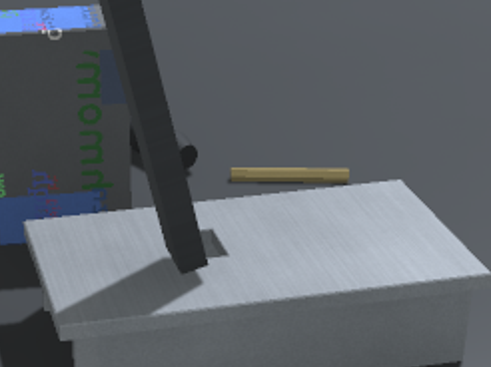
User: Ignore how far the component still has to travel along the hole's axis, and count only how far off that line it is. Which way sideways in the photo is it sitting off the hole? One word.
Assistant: left
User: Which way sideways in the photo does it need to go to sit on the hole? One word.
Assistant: right
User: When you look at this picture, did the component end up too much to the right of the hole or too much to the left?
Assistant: left
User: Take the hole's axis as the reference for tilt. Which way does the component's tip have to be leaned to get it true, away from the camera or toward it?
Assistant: Toward
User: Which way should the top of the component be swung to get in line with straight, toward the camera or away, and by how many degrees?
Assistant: Away from the camera, 4°
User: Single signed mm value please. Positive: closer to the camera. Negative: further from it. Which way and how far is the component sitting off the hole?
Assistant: 12.8
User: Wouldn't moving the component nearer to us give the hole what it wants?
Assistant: No
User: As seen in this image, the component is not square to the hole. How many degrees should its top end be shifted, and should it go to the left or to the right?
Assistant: 13 degrees, to the right
